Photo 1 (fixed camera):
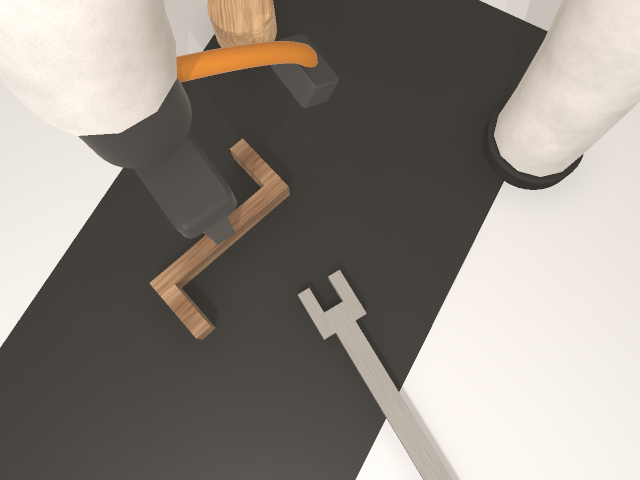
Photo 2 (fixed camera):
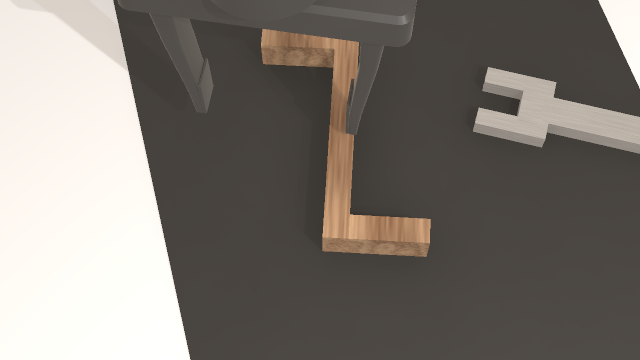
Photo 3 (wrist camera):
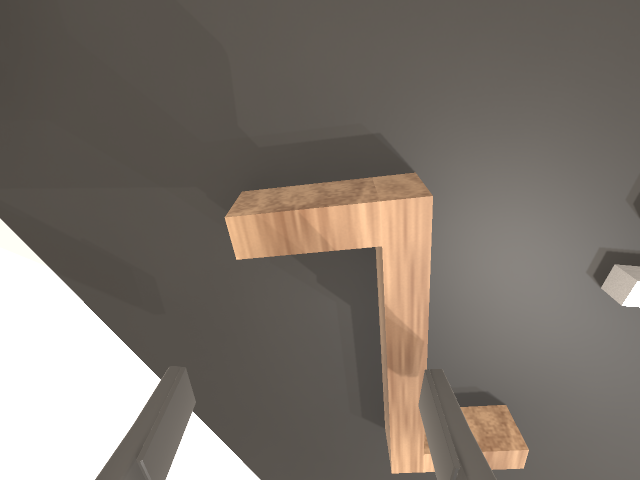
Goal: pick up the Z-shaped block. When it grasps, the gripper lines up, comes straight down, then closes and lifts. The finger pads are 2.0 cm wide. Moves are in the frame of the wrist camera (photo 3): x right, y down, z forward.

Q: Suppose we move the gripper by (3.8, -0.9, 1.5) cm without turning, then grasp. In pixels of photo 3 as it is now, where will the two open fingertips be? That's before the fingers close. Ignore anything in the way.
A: (294, 348) and (501, 350)

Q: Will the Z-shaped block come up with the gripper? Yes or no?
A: Yes

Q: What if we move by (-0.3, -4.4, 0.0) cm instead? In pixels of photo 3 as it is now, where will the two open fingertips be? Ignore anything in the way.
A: (182, 268) and (411, 268)
